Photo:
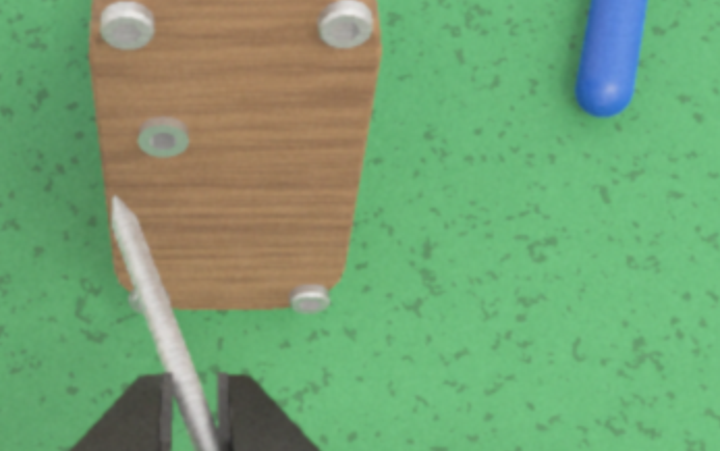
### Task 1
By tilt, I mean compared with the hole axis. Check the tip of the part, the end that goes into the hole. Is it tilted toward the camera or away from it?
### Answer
Away from it
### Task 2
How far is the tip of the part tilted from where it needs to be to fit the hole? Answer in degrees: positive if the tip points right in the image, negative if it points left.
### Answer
-16.0°
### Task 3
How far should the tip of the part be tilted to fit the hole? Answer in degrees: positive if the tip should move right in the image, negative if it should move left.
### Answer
+16.0°
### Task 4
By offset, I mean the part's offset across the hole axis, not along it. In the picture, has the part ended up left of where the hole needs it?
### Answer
Yes
